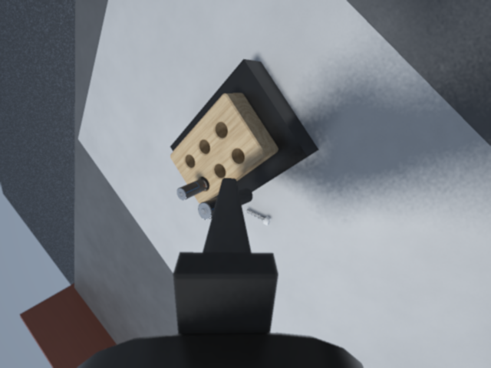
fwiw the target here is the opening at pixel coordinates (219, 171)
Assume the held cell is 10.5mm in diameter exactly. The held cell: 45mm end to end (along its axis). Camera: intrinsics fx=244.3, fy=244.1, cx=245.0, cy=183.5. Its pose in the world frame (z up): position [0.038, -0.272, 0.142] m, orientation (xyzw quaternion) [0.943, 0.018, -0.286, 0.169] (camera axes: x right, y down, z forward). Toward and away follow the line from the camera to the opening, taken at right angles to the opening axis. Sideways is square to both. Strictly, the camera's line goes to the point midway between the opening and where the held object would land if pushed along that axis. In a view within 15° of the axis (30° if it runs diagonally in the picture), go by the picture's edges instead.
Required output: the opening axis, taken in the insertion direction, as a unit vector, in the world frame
[0.00, 0.00, -1.00]
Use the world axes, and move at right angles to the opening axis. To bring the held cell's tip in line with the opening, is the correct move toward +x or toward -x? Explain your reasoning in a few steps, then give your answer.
Move toward the bottom of the picture ≈ -25.1 mm, along [0.48, -0.88, 0.00]
Move further from the camera ≈ 18.9 mm, along [-0.88, -0.48, 0.00]
x: -25.1 × 0.48 + 18.9 × -0.88 = -28.7 mm
Answer: -x
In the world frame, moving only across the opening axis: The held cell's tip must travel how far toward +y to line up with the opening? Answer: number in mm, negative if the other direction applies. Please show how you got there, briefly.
Move toward the bottom of the picture ≈ -25.1 mm, along [0.48, -0.88, 0.00]
Move further from the camera ≈ 18.9 mm, along [-0.88, -0.48, 0.00]
y: -25.1 × -0.88 + 18.9 × -0.48 = 13.0 mm
Answer: 13.0
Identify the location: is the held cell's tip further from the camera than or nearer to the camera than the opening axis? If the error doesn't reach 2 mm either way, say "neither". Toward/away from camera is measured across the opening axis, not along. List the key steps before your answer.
Leading end at (246, 195), opening at (219, 171)
Gap along the axis ≈ 6.2 mm
Pushed straight in, it lands at (251, 192)
Its miss has a component of 19.1 px nearer to the camera
Scale that way ≈ 1.01 px/mm
Offset = 19.1 / 1.01 = 18.9 mm
Answer: nearer
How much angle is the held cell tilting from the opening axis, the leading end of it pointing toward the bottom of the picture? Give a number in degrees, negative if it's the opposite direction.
7
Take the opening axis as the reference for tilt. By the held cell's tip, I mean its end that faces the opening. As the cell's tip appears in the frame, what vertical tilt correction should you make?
Tip tilted up
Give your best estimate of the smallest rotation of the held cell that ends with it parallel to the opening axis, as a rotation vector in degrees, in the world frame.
[8, 0, 0]
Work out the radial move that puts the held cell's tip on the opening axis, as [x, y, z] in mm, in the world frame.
[-28.6, 12.8, 0.0]
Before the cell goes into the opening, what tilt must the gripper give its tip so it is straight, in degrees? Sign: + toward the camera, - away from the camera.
+4°
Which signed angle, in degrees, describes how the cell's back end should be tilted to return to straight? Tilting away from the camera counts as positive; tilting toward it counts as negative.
+4°
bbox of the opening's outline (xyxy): [213, 164, 225, 178]
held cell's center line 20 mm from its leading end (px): (230, 201)
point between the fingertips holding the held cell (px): (228, 199)
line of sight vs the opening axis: 43°
